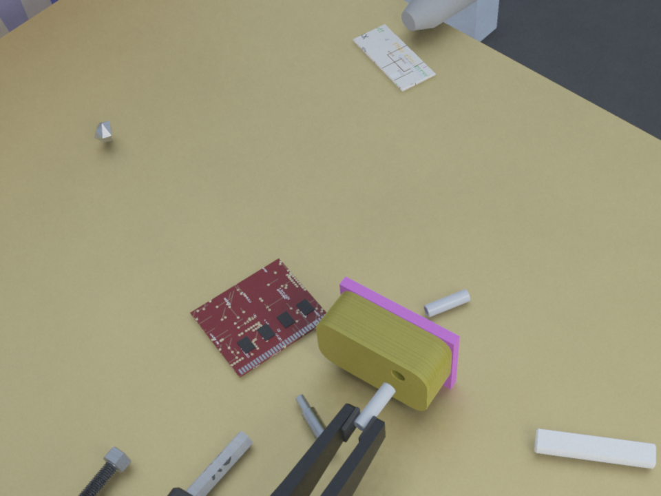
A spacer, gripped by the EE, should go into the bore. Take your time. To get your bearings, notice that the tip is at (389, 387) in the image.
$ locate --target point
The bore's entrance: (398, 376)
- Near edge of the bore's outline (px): (399, 373)
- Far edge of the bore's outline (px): (396, 378)
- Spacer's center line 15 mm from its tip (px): (372, 409)
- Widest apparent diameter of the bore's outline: 15 px
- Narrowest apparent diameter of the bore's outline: 6 px
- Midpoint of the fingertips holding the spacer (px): (367, 417)
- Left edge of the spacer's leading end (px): (383, 383)
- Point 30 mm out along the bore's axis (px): (366, 419)
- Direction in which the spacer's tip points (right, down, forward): [0.60, -0.69, 0.41]
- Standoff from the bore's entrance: 0.008 m
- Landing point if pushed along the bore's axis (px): (398, 375)
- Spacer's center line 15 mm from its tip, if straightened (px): (373, 409)
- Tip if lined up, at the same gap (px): (389, 388)
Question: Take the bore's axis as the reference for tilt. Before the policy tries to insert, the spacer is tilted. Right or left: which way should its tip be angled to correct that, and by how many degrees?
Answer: Left, 2 degrees
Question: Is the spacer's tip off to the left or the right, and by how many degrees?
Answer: The right, 2°
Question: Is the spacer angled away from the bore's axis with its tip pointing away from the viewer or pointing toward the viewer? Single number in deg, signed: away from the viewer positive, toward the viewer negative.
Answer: -3
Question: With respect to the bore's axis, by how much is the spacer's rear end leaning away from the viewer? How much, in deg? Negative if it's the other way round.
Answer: 3
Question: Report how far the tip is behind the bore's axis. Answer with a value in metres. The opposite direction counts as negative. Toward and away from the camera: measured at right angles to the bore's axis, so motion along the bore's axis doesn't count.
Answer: -0.001
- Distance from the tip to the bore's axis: 0.001 m
